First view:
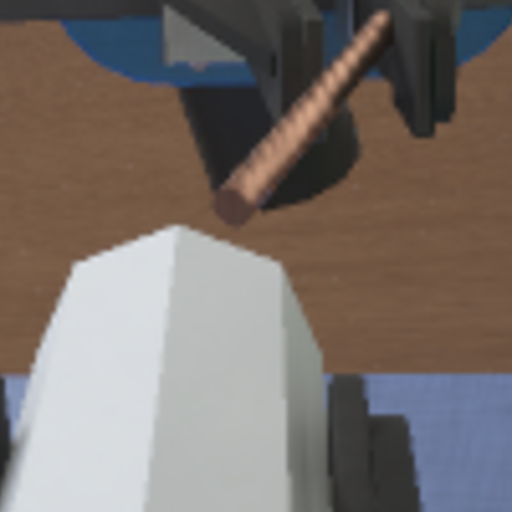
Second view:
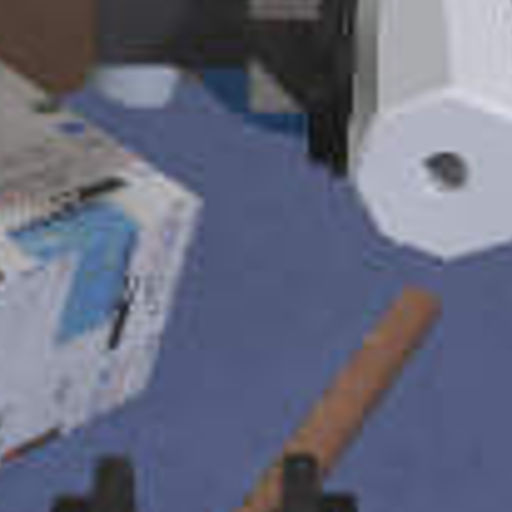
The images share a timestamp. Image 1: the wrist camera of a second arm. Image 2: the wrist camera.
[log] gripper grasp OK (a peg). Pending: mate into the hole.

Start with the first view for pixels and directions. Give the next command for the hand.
Tilt the peg's rear end 22.9° left and 4.5° away from the camera, pivoting on its tip. Move the peg 3.1 mm left. Then push it straight in.
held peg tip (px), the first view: [231, 207]
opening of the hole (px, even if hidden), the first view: [187, 341]
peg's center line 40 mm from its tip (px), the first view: [365, 50]
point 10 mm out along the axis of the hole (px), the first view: [193, 274]
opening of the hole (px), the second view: [443, 174]
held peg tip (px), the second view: [419, 305]
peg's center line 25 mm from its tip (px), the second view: [295, 477]
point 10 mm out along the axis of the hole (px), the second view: [447, 227]
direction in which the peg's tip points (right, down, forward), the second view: [0.46, -0.29, 0.84]
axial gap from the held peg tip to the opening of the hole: 22.6 mm
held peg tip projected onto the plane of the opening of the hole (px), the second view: [415, 175]
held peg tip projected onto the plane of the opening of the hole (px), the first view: [226, 344]
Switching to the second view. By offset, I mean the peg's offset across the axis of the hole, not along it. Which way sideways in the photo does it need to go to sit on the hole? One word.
right
